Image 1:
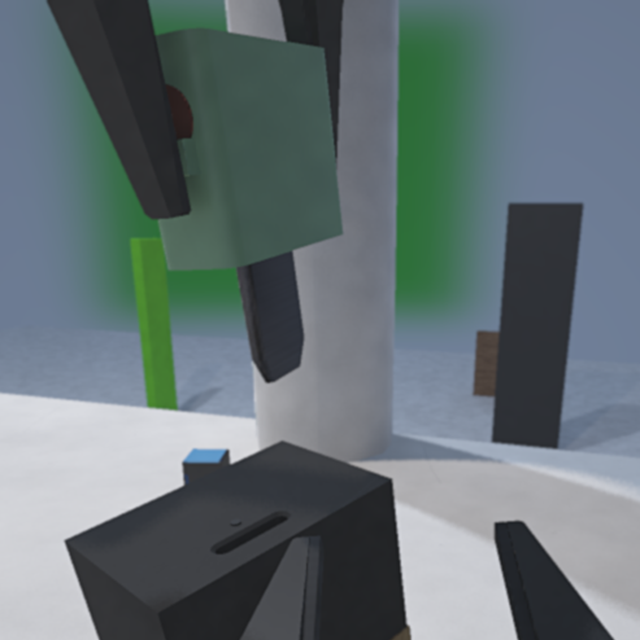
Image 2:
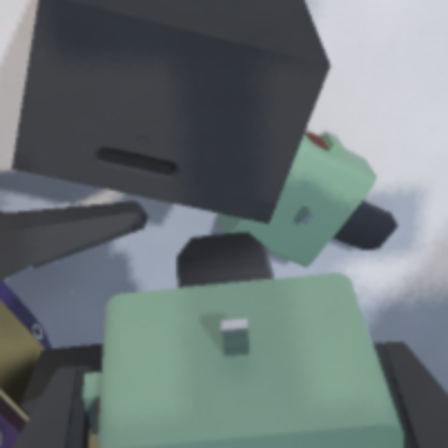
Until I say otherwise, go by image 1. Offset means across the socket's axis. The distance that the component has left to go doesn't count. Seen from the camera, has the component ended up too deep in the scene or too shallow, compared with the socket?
Too deep
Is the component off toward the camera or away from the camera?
away from the camera
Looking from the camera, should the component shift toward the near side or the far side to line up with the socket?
Near side
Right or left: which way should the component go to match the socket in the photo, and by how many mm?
Left, 10.6 mm
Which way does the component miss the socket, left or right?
right
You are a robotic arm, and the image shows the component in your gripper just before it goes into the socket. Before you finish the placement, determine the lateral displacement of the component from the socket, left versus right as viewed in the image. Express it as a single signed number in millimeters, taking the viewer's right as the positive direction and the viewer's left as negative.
+10.6 mm
